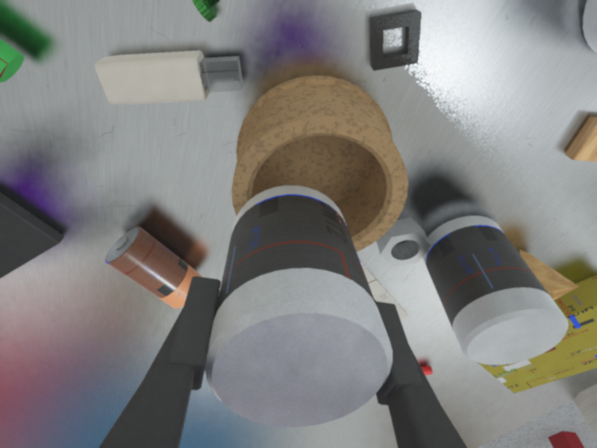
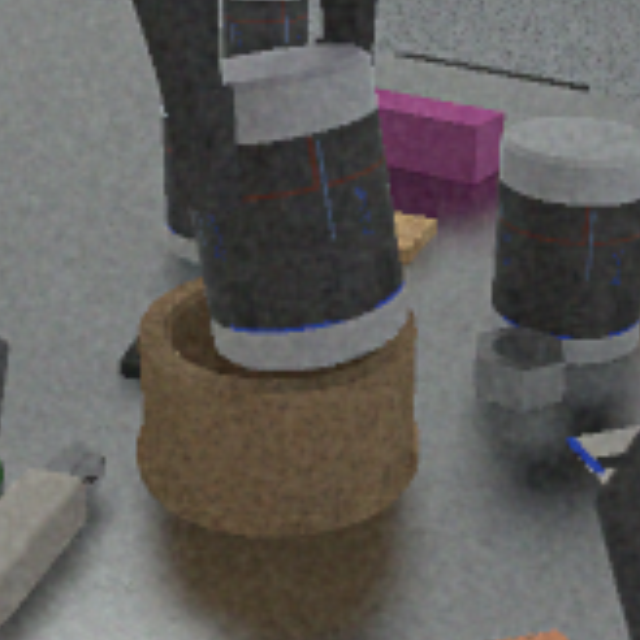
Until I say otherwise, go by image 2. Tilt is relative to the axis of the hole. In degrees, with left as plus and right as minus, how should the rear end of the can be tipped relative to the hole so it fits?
-9°
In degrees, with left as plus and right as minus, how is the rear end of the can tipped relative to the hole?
+9°
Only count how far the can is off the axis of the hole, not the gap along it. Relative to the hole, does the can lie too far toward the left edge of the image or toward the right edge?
It lies too far toward the right edge.
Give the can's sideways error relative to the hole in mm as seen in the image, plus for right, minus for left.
+8.9 mm
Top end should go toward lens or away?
toward
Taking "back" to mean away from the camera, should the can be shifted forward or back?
back
